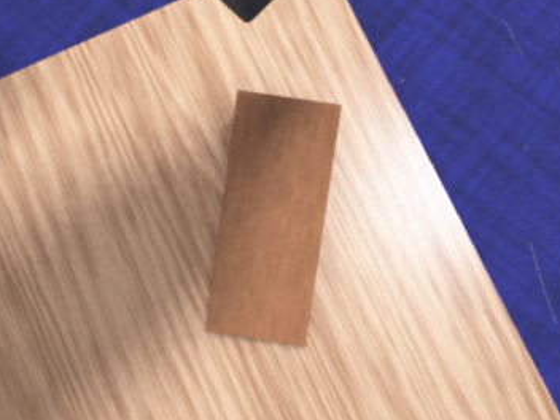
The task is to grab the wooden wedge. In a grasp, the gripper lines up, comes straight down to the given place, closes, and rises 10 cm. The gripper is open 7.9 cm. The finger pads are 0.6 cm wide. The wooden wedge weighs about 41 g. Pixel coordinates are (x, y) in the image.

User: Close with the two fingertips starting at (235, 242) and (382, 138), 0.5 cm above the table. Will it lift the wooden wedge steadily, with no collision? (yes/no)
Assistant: no
